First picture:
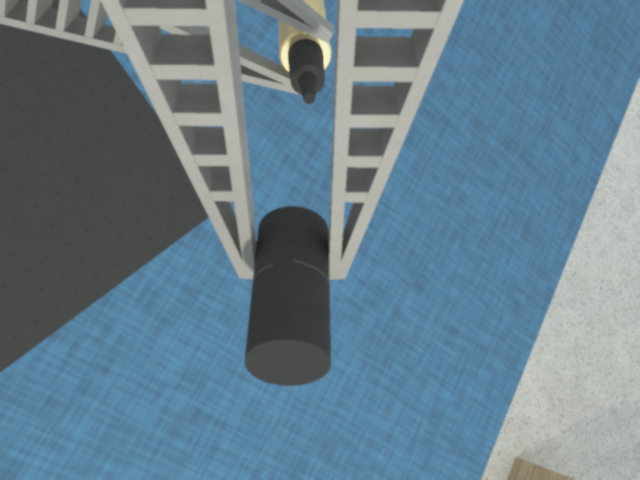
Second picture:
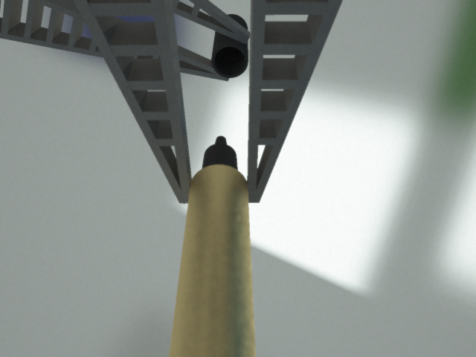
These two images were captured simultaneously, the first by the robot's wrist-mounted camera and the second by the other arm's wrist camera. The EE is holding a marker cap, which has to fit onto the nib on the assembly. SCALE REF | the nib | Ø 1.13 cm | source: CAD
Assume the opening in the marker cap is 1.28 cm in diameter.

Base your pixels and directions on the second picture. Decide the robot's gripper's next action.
Swing the marker cap's tail end 3° farther from the camera, pivoting on its leading end. Move the marker cap 2 mm left and 5 mm farther from the camera. Then push it straight on.
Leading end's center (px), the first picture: (293, 230)
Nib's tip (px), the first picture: (309, 98)
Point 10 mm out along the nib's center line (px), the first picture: (311, 119)
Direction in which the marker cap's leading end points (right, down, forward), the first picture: [0.00, -0.72, 0.69]
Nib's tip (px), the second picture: (221, 140)
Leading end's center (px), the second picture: (229, 61)
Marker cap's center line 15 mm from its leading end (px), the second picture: (230, 46)
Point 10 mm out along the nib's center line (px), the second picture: (221, 124)
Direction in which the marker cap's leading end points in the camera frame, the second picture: [-0.02, 0.66, -0.75]
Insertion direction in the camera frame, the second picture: [0.01, 0.61, -0.79]
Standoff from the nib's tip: 52 mm
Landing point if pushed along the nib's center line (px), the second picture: (228, 125)
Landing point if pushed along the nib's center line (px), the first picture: (288, 99)
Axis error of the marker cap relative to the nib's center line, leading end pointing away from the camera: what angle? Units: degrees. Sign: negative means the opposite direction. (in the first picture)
0
